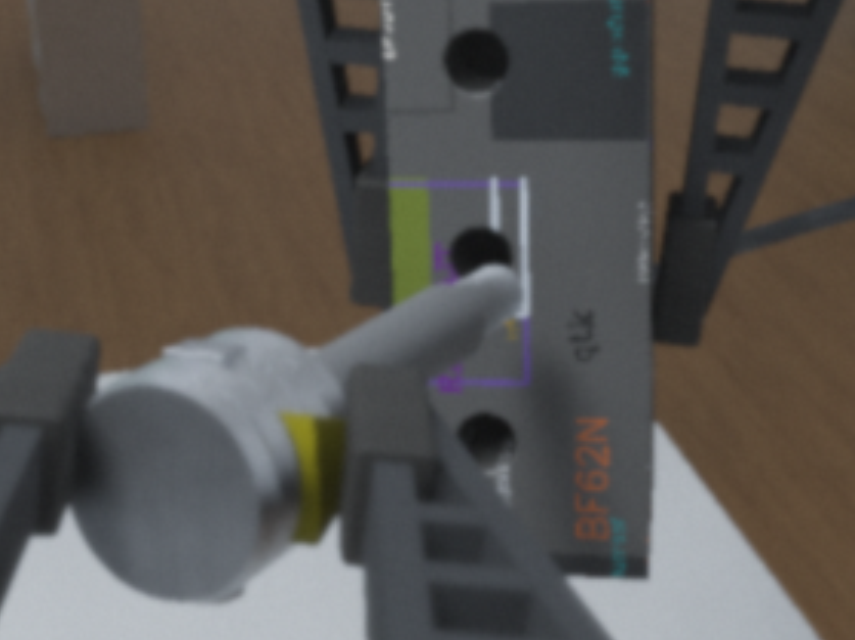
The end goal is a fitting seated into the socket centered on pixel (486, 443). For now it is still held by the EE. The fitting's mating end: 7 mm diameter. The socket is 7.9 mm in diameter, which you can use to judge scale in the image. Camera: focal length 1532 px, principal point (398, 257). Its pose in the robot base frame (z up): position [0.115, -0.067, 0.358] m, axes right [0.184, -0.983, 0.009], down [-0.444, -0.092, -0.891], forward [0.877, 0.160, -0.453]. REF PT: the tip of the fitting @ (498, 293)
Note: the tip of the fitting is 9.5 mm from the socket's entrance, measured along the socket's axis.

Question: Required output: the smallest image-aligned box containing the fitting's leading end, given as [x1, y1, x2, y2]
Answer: [471, 264, 525, 321]
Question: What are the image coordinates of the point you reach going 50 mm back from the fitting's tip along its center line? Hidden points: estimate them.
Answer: (310, 405)
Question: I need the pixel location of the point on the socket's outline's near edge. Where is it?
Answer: (496, 417)
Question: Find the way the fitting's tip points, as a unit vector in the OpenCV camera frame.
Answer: [0.40, -0.18, 0.90]
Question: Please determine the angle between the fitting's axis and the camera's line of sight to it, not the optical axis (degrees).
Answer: 24°
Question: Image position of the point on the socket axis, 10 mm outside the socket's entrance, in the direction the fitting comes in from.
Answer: (476, 471)
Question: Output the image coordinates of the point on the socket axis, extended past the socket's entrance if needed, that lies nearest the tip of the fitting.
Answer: (476, 470)
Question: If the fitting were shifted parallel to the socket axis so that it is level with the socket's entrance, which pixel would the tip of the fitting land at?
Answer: (506, 273)
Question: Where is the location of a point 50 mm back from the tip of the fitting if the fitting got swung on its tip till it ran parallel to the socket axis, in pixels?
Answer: (433, 438)
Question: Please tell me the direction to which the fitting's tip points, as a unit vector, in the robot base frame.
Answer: [0.94, -0.23, -0.24]
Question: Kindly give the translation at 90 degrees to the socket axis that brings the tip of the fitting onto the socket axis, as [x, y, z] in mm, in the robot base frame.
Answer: [-5.1, 1.1, -22.5]
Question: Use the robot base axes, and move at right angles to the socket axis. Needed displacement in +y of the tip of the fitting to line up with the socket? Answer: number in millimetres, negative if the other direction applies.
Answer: 1
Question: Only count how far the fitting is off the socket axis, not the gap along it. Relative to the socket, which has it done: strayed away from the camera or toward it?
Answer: toward
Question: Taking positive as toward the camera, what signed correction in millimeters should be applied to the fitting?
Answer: -22 mm
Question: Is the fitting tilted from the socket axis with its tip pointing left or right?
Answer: right
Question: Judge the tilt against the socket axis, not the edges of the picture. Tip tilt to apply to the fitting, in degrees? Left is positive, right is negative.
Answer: +13°
